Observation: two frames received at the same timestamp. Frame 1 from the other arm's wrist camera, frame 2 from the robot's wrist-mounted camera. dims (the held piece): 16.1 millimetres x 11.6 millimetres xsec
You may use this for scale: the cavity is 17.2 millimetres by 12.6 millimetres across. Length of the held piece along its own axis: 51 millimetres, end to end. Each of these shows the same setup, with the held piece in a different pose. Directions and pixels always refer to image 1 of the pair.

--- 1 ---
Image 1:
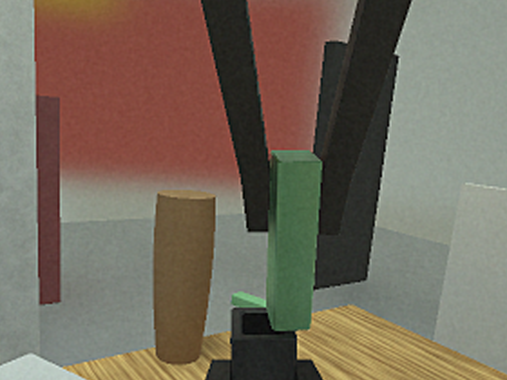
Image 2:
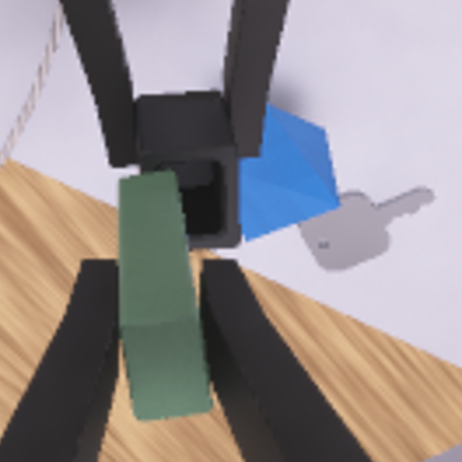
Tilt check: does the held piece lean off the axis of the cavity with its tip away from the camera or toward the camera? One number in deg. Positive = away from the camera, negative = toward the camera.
8
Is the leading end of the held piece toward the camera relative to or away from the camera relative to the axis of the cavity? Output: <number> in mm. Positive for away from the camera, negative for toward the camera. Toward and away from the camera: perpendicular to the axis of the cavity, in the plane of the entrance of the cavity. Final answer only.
1.3
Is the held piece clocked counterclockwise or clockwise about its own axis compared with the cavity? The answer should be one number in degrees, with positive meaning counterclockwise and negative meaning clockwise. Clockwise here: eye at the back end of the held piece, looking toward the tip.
5
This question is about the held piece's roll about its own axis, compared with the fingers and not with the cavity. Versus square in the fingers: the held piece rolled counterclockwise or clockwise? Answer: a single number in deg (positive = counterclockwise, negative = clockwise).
9
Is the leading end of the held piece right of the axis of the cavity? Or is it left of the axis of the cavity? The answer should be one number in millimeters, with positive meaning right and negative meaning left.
7.8
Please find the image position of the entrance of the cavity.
[261, 321]

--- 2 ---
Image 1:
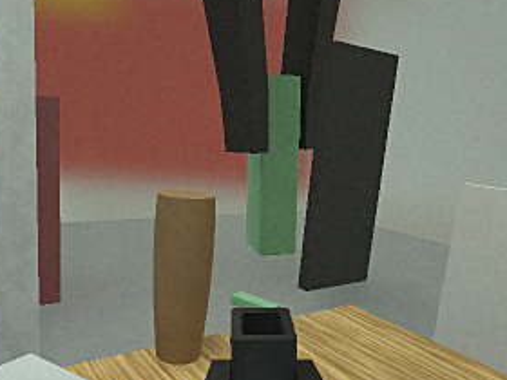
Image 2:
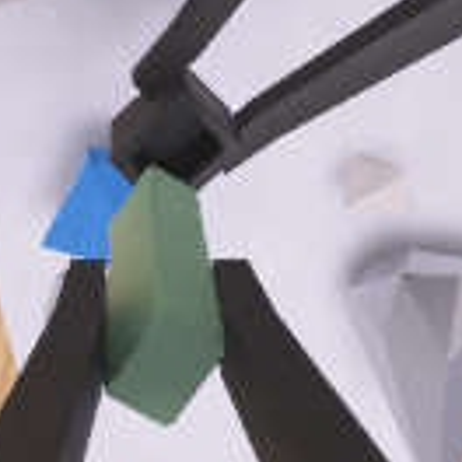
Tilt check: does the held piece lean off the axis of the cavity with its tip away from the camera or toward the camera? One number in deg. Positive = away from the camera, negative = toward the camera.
0
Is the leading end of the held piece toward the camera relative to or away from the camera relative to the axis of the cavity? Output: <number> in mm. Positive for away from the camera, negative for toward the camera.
6.1
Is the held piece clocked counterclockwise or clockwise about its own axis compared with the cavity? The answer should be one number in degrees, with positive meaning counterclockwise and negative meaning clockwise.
14
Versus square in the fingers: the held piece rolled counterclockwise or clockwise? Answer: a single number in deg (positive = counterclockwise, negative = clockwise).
-31
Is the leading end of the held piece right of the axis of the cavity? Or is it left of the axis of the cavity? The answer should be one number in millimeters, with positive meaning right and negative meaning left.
2.2
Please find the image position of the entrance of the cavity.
[261, 321]

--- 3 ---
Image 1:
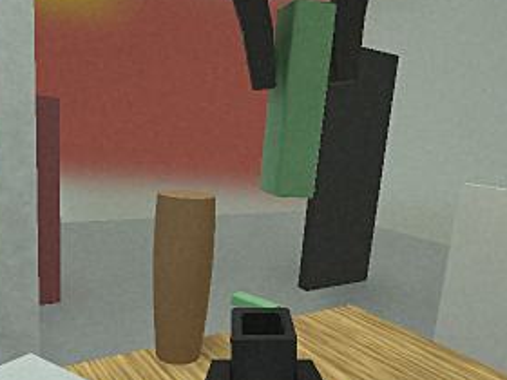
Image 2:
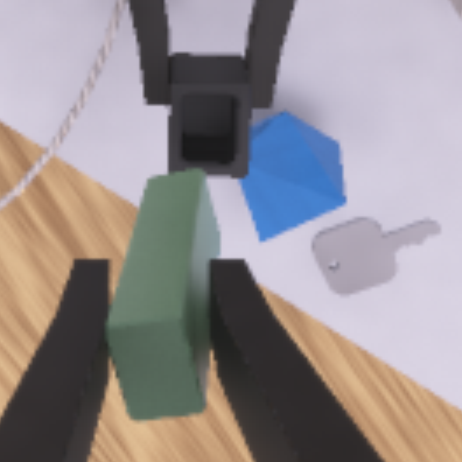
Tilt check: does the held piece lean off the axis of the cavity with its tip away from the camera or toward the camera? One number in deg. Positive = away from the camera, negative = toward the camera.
-1
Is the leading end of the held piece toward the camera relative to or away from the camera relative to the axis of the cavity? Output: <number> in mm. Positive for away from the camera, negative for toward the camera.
1.6
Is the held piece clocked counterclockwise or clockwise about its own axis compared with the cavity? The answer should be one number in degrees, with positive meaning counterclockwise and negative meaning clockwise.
15
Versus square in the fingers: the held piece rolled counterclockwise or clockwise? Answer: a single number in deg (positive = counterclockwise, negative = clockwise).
15
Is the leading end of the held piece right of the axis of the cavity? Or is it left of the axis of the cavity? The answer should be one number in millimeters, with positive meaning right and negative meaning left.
6.2
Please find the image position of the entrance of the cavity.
[261, 321]
